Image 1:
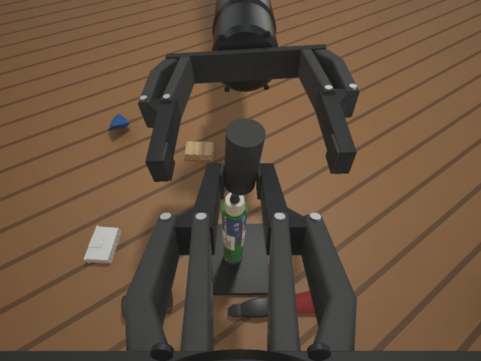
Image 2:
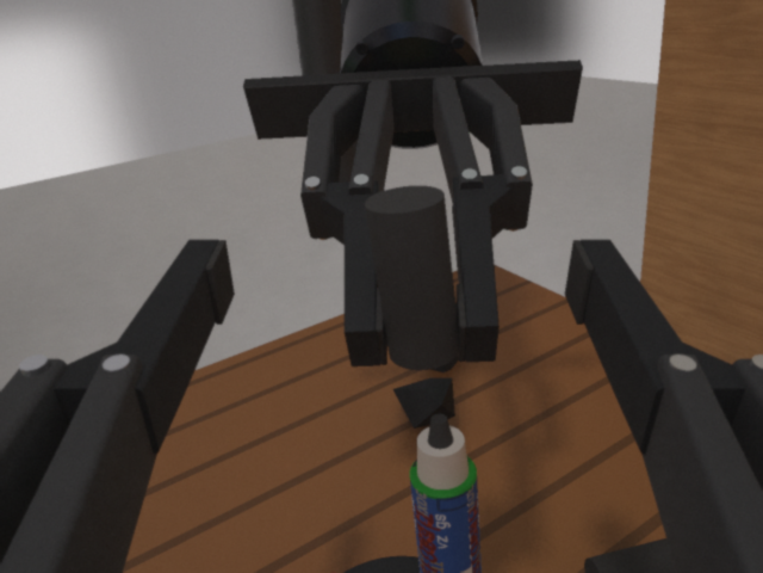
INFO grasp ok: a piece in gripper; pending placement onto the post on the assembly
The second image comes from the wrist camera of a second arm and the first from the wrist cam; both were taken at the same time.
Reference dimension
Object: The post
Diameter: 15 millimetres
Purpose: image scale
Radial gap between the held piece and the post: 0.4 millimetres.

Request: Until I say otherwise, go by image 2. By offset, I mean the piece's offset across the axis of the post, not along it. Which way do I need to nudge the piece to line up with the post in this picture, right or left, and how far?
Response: Right, 2.5 mm
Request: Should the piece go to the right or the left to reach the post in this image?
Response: The right
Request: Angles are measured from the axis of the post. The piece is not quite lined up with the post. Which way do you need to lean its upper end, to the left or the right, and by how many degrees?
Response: To the right, 2°
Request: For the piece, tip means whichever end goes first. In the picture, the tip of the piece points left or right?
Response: right
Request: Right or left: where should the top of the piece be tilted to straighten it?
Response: right
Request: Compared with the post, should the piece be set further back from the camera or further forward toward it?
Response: Further forward
